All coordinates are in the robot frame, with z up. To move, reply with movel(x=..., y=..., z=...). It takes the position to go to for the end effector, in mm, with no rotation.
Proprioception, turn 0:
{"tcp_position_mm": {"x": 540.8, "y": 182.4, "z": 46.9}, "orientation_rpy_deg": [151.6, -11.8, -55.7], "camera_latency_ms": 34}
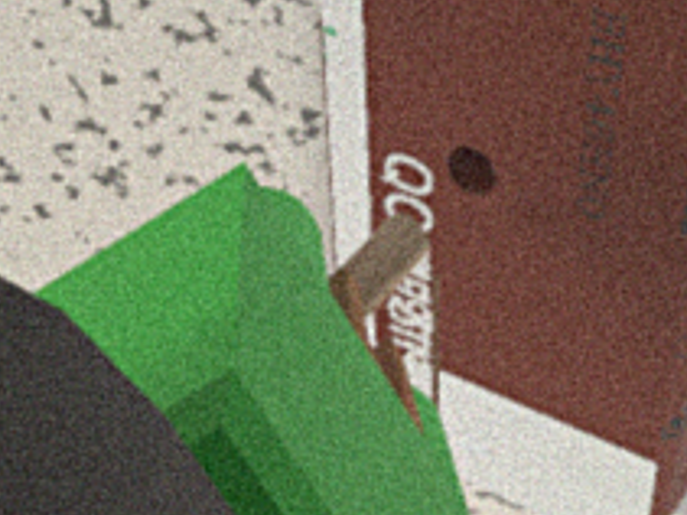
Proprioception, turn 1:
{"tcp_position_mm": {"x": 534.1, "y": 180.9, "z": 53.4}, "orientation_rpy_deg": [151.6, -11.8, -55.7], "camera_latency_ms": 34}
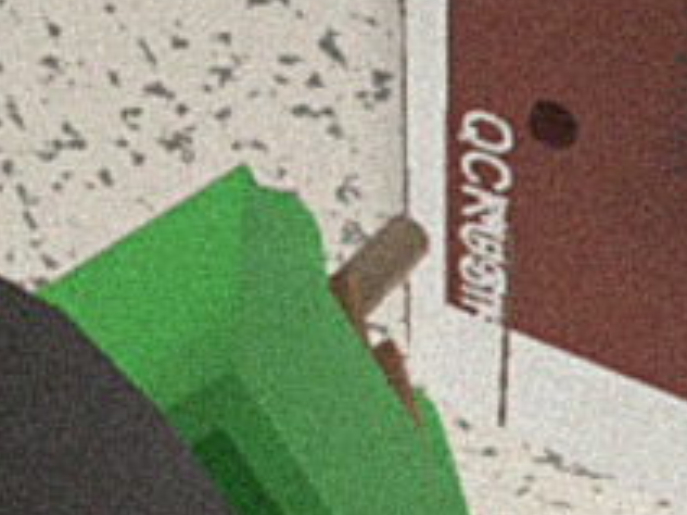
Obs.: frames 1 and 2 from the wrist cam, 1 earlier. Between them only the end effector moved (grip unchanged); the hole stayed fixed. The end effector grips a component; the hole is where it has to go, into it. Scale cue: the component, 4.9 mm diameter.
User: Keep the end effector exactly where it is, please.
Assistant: movel(x=534.1, y=180.9, z=53.4)
